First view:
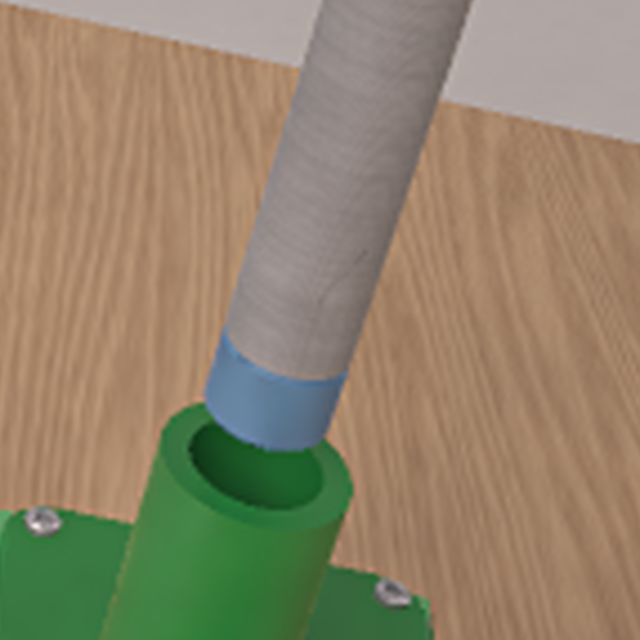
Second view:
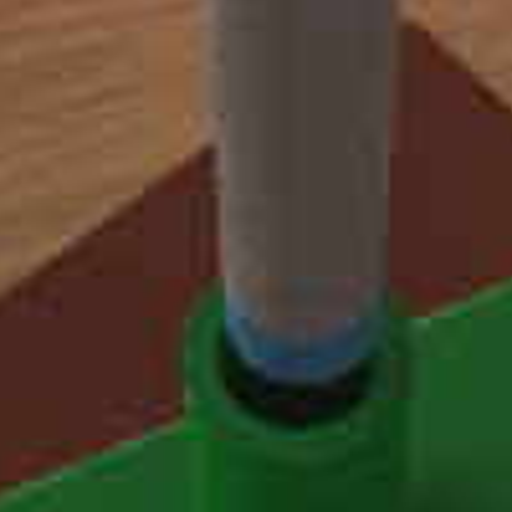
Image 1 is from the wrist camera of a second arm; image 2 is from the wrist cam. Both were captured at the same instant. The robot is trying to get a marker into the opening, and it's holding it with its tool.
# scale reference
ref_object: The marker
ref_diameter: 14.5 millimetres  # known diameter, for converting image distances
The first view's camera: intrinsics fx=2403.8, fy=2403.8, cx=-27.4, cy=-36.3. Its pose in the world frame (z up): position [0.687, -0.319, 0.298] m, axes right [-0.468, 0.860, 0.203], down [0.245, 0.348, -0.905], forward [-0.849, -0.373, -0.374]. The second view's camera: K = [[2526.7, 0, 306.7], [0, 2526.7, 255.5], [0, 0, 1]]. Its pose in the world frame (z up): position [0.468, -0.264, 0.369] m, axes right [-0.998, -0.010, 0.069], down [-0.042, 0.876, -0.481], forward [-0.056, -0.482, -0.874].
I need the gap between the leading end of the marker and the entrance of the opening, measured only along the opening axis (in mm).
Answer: 6.1 mm

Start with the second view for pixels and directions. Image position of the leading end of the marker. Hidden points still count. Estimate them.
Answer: (302, 318)

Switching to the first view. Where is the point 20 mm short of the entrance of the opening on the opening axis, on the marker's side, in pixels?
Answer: (302, 320)

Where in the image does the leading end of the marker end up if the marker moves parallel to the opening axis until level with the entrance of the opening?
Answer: (250, 457)

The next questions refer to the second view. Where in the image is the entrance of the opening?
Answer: (298, 354)

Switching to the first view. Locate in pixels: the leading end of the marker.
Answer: (264, 415)

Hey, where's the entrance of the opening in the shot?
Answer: (256, 463)

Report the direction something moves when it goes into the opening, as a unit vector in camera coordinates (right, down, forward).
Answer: [-0.20, 0.87, 0.44]

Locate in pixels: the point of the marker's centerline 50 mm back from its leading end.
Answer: (387, 30)

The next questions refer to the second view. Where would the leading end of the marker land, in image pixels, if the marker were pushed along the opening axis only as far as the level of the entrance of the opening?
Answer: (302, 345)

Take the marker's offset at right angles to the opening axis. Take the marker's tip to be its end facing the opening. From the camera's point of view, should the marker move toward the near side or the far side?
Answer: Toward the near side.

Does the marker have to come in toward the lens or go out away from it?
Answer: in

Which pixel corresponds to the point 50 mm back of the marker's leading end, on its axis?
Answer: (302, 36)

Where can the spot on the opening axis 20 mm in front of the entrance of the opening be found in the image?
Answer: (297, 260)
